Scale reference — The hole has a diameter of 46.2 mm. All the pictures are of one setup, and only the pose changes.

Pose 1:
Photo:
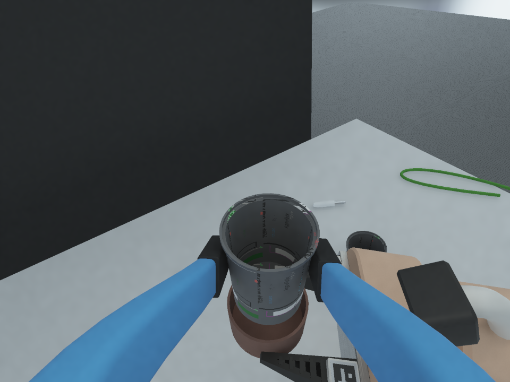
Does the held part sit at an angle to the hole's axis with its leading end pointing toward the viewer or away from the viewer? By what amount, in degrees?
0 deg
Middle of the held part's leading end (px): (267, 290)
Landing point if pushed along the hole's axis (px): (267, 299)
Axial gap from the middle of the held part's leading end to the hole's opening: 11.7 mm

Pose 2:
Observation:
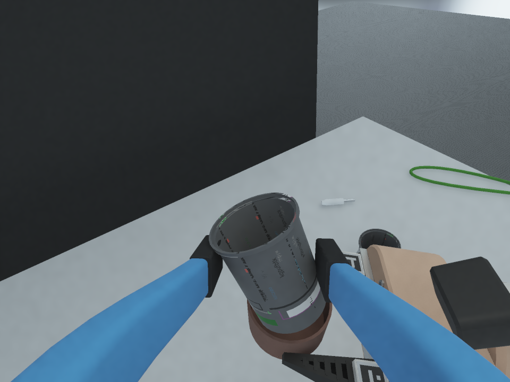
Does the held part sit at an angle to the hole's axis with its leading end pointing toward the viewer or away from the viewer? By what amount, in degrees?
Toward, 11 deg
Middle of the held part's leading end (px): (290, 300)
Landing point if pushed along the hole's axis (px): (289, 307)
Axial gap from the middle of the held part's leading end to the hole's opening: 8.6 mm

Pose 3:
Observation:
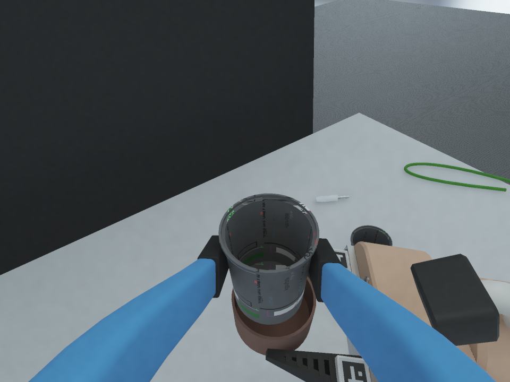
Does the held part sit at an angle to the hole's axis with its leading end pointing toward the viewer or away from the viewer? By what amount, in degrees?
0 deg
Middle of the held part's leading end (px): (268, 289)
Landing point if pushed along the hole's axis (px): (268, 292)
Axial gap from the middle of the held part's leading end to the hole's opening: 3.6 mm

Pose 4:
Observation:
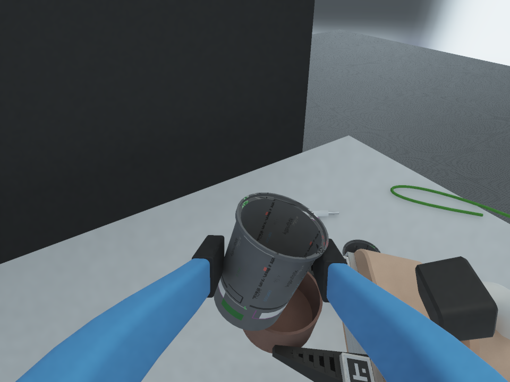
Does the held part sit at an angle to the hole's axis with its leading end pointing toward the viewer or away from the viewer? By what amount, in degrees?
Toward, 9 deg
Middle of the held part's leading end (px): (248, 296)
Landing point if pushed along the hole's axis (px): (247, 305)
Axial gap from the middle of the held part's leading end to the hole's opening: 9.2 mm

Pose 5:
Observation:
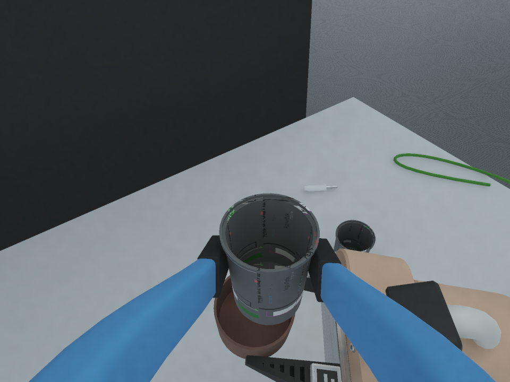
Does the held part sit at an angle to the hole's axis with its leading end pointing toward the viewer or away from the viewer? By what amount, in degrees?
Toward, 6 deg
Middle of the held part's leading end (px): (267, 290)
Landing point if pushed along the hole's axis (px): (266, 298)
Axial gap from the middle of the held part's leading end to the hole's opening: 12.7 mm

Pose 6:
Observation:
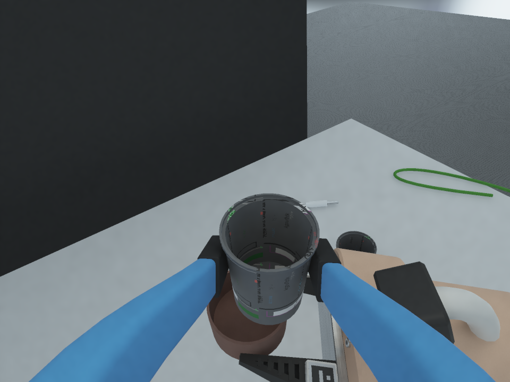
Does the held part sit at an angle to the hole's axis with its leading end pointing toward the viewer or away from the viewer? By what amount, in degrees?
0 deg
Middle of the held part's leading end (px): (267, 290)
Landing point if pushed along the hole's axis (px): (267, 298)
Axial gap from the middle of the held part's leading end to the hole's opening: 10.5 mm

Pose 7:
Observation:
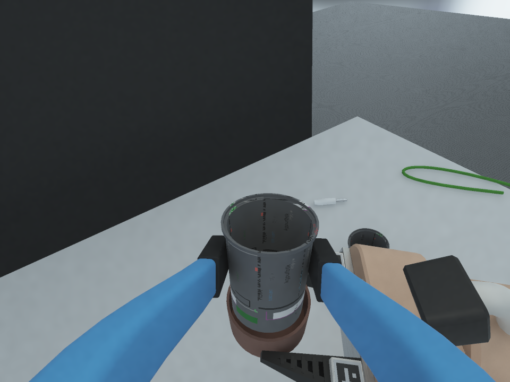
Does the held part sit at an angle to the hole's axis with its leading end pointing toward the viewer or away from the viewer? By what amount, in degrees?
Toward, 11 deg
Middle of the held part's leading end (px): (267, 299)
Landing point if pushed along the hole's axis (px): (266, 304)
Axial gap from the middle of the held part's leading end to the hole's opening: 6.3 mm

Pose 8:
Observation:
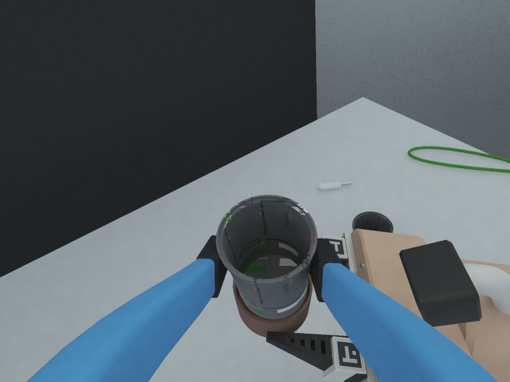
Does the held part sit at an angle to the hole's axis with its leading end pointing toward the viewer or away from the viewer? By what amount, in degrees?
Away, 4 deg
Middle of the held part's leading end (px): (273, 284)
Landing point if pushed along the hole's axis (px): (273, 289)
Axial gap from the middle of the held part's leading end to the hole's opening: 7.3 mm
